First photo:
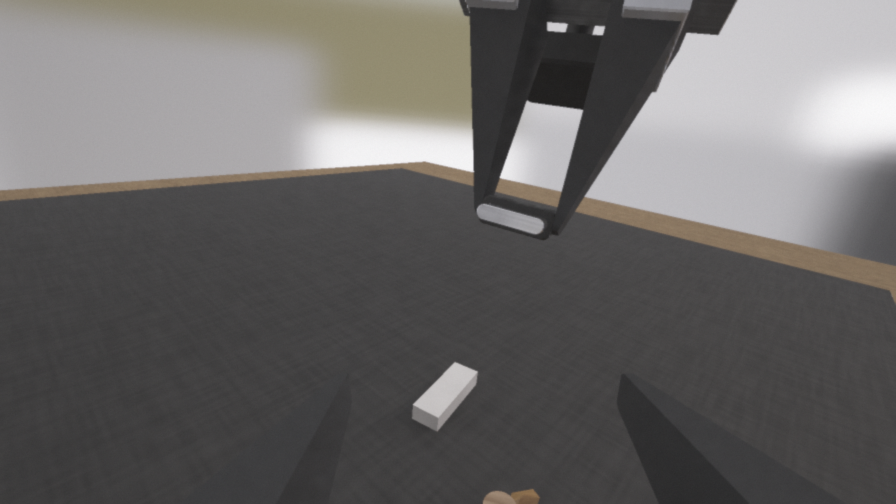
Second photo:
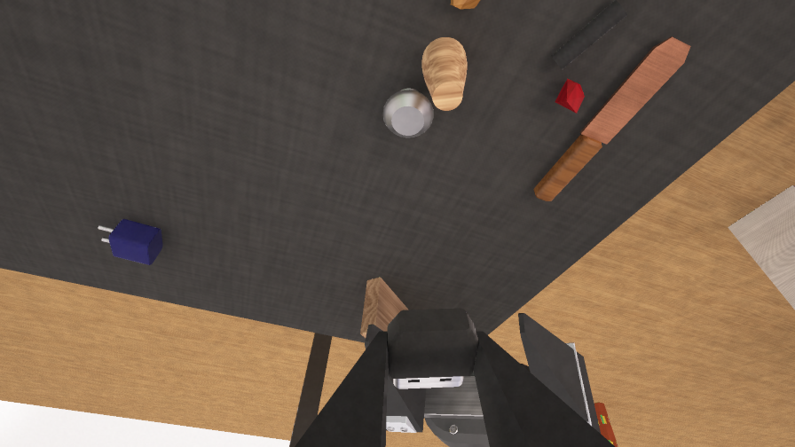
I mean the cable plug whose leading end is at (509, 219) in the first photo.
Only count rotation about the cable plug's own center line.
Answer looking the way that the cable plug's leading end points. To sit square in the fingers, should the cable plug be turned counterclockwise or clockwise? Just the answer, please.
Clockwise
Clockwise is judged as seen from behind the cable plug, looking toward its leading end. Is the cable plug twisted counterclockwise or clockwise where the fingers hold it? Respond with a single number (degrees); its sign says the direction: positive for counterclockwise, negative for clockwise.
2.3
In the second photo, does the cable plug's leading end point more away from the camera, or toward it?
Away
